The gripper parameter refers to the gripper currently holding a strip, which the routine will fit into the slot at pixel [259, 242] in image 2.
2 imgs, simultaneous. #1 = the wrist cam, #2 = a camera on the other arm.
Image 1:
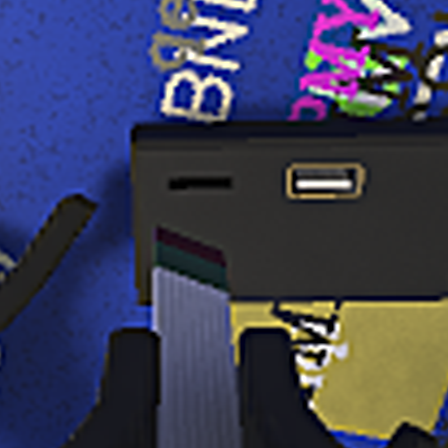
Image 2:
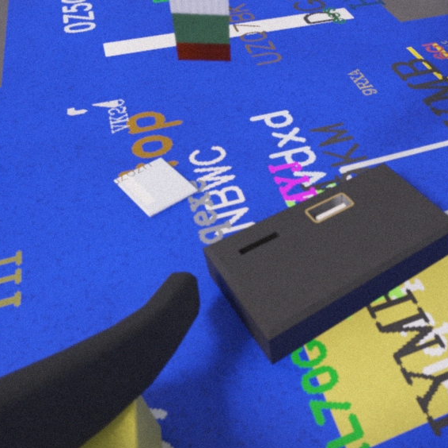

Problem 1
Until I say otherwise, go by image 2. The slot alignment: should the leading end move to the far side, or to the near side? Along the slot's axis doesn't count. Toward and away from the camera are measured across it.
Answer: Near side
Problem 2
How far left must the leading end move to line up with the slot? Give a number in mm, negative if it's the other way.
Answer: -6
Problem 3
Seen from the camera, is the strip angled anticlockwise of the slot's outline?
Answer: No
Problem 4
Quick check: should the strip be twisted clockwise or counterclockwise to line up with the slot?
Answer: counterclockwise
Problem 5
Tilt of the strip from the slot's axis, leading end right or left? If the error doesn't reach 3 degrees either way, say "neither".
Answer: Left
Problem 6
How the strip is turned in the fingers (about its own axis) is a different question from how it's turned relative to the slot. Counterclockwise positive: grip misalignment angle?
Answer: -27°
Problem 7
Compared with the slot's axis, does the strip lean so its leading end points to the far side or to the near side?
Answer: Far side
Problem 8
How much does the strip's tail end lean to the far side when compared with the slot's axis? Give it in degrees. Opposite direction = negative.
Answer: -8
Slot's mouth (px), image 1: [200, 183]
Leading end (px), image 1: [189, 240]
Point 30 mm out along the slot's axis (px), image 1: [203, 247]
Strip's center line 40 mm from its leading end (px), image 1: [201, 441]
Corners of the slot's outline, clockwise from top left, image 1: [169, 179], [231, 178], [231, 188], [169, 189]
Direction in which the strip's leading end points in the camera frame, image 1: [-0.02, -0.54, 0.84]
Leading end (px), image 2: [204, 59]
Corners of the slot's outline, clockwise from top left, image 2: [238, 249], [276, 230], [280, 235], [241, 254]
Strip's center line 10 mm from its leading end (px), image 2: [200, 13]
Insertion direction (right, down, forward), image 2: [-0.03, 0.69, 0.73]
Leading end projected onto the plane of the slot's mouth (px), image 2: [235, 225]
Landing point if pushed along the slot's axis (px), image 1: [187, 137]
